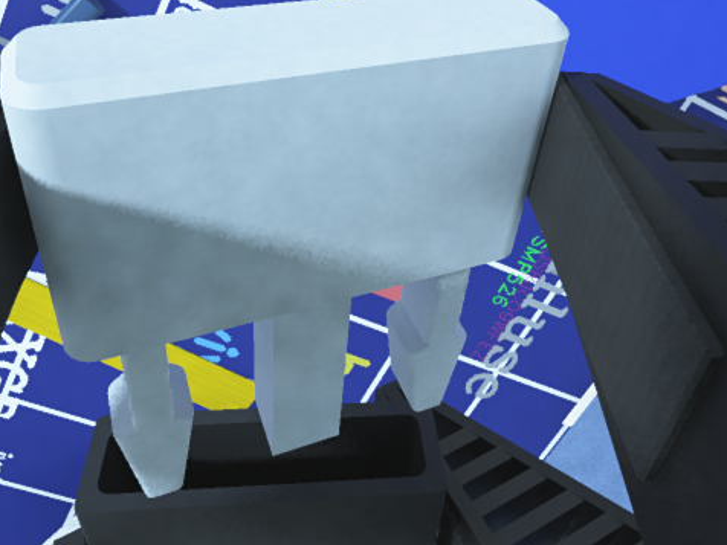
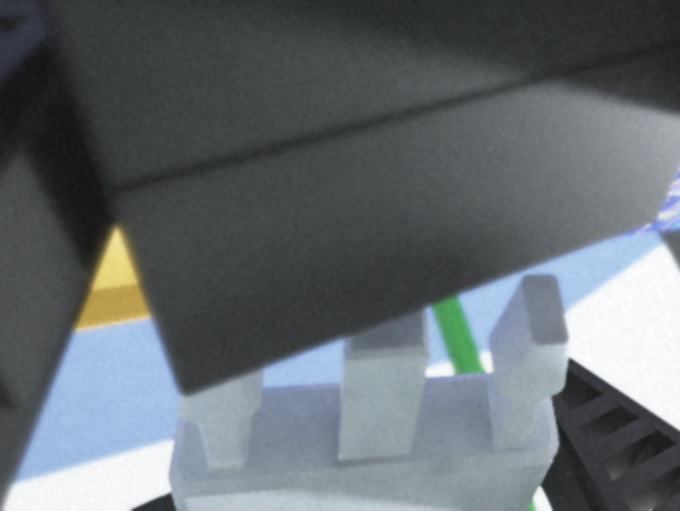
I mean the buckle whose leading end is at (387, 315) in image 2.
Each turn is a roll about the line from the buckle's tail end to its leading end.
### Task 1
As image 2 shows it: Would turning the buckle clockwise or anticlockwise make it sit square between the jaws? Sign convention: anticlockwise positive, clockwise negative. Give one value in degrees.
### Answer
20
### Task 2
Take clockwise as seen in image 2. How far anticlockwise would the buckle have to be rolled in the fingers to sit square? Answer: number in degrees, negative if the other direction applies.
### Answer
20
